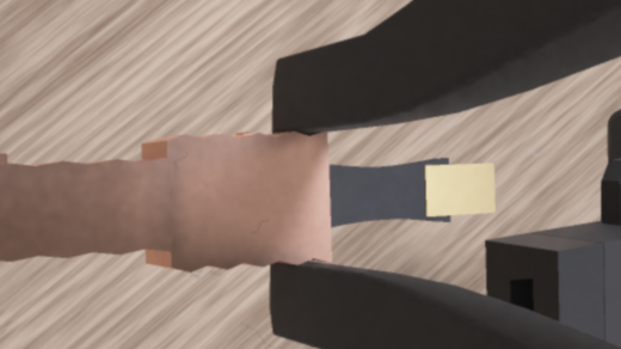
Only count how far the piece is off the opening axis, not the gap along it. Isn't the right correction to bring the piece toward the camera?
No
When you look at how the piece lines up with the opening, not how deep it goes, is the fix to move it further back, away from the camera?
Yes
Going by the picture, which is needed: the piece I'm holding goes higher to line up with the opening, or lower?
lower
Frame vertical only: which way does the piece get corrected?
Toward the bottom
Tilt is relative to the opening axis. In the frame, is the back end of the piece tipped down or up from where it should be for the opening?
up
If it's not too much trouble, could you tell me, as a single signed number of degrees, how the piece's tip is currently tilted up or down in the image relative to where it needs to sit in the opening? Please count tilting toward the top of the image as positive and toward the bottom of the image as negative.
-4.7°
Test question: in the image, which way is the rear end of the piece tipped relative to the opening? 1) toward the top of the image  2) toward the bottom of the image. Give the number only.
1
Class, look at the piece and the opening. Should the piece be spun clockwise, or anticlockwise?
clockwise
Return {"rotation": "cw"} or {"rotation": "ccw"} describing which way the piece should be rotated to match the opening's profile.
{"rotation": "cw"}
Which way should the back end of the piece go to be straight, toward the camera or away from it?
Toward the camera, by 2.9°.
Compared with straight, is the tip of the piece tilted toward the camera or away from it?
The tip is tilted 2.9° toward the camera.
